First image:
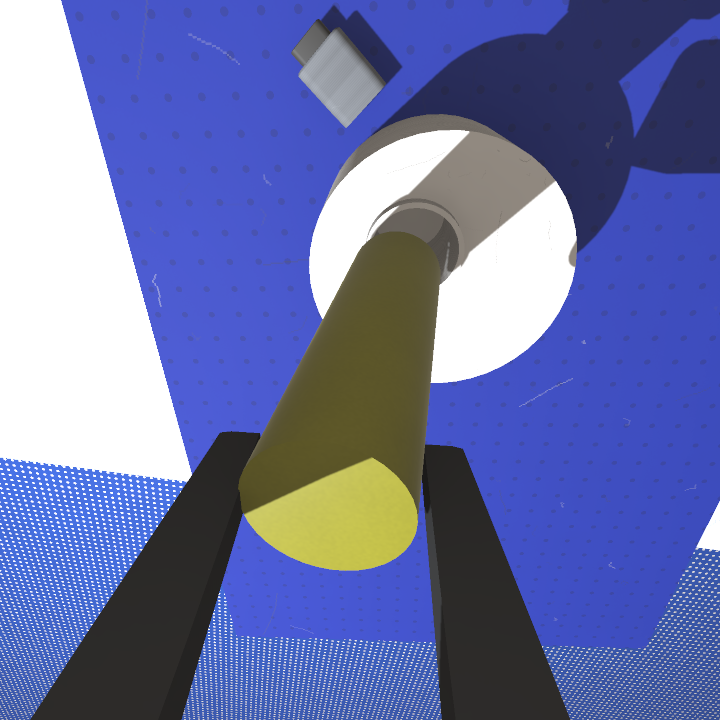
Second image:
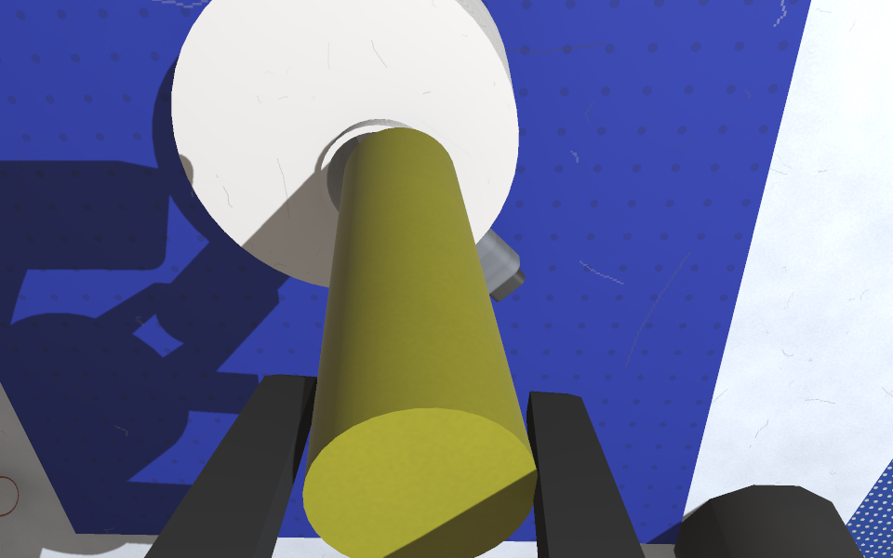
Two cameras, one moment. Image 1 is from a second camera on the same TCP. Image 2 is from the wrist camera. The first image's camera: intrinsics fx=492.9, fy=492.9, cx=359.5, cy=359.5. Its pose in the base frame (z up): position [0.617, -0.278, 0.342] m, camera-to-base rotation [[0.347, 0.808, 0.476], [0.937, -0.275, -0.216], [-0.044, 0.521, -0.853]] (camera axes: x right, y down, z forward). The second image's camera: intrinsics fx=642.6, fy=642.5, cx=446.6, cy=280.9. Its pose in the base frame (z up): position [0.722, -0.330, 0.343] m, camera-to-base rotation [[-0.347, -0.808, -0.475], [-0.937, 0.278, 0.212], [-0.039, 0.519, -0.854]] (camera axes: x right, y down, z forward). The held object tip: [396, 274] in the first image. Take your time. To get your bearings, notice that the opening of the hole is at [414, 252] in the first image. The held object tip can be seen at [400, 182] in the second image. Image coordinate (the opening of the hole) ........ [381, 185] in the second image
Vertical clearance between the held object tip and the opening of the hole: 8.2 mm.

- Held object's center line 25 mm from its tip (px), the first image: [385, 309]
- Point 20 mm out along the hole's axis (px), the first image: [418, 276]
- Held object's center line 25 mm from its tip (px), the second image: [403, 228]
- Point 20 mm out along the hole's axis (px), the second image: [370, 219]
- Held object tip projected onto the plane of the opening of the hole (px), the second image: [403, 169]
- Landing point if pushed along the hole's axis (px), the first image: [395, 265]
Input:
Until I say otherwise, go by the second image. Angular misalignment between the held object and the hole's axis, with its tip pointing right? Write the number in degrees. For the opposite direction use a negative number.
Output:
-7
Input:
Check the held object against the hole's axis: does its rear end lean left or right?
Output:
Right
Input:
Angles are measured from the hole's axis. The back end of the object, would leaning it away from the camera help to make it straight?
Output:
Yes
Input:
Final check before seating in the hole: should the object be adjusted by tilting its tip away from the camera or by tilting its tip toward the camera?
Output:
It should be adjusted by tilting its tip 2° toward the camera.
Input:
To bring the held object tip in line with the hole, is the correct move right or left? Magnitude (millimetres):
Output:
Left, 4.3 mm
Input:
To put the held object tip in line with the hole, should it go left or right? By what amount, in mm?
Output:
Left, 4.3 mm
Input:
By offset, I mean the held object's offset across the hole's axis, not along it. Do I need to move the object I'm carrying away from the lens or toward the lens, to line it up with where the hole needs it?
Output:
I need to move it away from the lens.
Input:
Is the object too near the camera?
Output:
Yes
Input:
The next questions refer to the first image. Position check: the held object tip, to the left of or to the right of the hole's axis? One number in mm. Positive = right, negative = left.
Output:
-6.4
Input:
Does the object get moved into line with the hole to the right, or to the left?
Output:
right
